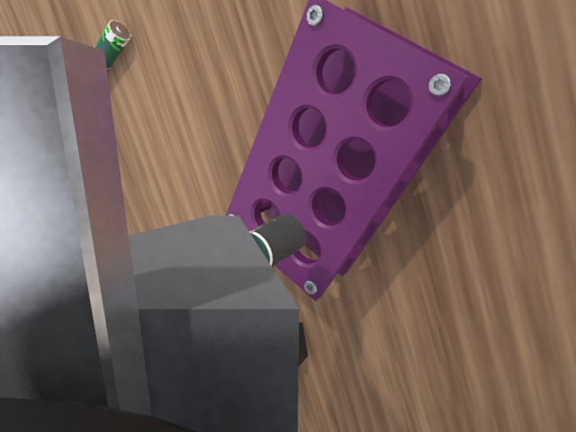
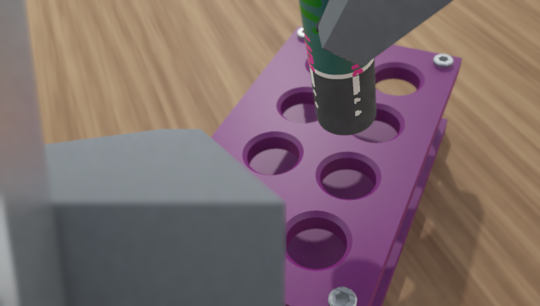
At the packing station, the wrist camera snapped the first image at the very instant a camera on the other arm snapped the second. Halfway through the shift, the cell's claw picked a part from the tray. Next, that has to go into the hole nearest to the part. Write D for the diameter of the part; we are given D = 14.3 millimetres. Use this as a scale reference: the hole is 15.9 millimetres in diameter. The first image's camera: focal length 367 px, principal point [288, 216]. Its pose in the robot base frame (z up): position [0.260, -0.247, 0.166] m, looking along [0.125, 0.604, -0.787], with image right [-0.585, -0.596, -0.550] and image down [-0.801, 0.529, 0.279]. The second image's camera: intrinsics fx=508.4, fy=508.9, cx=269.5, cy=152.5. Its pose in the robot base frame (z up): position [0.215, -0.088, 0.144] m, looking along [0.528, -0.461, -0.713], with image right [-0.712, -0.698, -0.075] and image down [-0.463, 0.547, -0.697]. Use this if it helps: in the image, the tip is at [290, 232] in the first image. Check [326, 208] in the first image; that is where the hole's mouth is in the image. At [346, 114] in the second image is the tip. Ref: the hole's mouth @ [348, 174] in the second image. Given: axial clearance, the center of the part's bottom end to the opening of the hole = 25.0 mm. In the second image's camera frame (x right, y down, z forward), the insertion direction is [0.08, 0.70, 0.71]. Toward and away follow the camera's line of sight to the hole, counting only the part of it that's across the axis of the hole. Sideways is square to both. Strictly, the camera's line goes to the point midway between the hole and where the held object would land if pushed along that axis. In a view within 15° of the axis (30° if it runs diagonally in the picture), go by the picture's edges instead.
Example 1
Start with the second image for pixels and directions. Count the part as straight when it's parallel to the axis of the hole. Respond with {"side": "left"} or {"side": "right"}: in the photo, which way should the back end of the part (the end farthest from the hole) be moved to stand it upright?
{"side": "right"}
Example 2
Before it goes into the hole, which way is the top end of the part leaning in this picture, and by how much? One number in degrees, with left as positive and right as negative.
5.4°
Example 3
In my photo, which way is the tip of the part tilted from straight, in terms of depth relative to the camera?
Away from the camera
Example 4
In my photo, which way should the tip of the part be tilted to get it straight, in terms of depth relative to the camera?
Toward the camera
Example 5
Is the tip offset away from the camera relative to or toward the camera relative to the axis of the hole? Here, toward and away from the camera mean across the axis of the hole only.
Toward
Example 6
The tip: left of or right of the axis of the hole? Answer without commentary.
Left
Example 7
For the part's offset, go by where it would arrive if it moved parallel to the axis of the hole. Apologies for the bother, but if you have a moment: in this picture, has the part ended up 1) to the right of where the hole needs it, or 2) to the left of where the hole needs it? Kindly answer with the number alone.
2
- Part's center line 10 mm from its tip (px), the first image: [272, 242]
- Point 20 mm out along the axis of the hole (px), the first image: [301, 222]
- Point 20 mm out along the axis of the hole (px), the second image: [350, 122]
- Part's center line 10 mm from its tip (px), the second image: [343, 84]
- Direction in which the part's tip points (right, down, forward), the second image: [0.18, 0.63, 0.75]
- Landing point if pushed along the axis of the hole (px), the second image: [343, 181]
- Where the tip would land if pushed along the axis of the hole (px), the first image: [323, 213]
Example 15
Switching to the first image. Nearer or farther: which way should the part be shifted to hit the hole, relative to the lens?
Nearer
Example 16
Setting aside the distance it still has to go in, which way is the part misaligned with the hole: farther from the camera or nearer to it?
Farther
